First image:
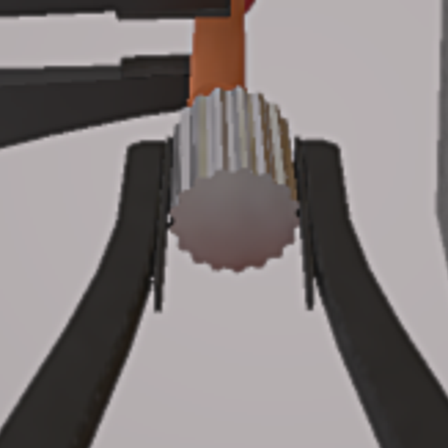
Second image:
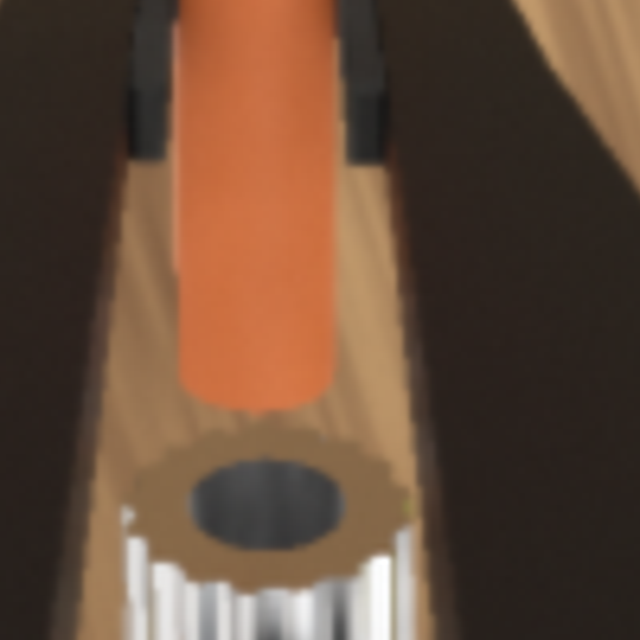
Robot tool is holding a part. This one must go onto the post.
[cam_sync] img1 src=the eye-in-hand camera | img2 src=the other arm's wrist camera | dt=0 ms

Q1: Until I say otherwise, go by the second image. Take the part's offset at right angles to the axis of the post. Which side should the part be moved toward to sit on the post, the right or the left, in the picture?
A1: left
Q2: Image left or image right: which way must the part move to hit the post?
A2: Image left
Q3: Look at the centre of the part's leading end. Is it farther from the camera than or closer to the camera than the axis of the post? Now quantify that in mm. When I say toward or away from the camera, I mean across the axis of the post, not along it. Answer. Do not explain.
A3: Farther, 2 mm
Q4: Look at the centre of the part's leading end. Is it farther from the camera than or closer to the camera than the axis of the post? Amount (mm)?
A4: Farther, 2 mm
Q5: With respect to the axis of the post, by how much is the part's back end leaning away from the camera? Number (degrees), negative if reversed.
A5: 1
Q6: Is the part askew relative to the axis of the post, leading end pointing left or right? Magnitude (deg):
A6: Left, 1°
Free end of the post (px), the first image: (217, 107)
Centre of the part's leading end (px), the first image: (231, 137)
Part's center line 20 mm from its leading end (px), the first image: (235, 221)
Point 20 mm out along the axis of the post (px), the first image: (216, 185)
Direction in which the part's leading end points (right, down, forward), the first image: [-0.06, -0.55, 0.83]
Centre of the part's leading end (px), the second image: (266, 503)
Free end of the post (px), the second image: (255, 370)
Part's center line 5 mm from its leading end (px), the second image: (268, 583)
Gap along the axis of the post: 9 mm
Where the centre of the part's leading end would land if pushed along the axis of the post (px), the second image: (267, 352)
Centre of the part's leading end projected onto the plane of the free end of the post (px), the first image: (231, 103)
